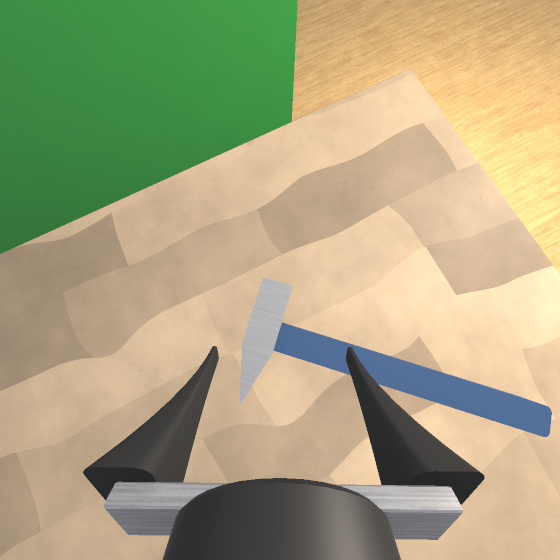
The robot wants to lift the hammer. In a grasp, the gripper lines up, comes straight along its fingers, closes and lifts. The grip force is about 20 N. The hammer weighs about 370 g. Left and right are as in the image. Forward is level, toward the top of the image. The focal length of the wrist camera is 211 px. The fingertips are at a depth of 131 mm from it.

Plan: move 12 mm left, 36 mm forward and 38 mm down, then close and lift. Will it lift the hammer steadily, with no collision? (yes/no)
yes

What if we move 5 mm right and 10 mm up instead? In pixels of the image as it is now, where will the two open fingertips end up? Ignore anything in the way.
[222, 355] and [361, 356]

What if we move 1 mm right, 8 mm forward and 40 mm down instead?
[234, 332] and [332, 332]
